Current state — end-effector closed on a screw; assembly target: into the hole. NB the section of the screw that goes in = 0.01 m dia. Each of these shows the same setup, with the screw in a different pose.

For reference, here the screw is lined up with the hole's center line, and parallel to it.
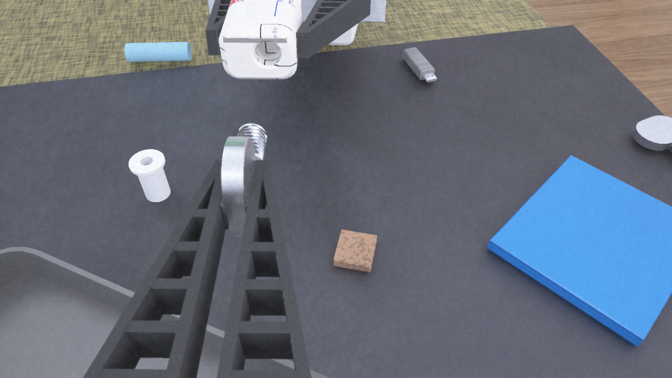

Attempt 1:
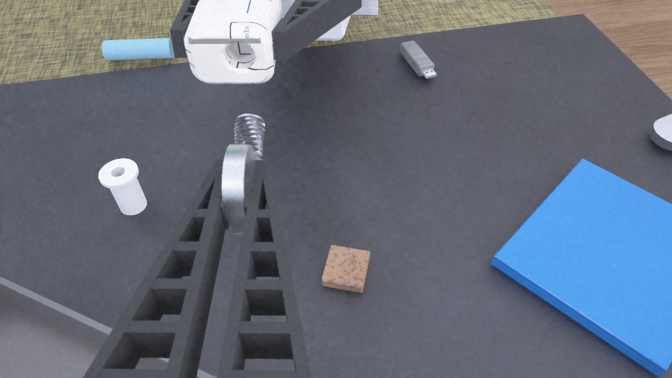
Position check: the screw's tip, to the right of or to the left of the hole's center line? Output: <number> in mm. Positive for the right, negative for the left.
8
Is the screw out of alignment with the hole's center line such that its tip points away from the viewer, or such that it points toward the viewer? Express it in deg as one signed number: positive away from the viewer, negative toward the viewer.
-16.3
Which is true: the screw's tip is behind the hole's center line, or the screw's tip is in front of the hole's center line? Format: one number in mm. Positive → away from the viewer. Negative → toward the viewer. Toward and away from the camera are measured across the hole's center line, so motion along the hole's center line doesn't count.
4
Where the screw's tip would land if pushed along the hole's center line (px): (259, 71)
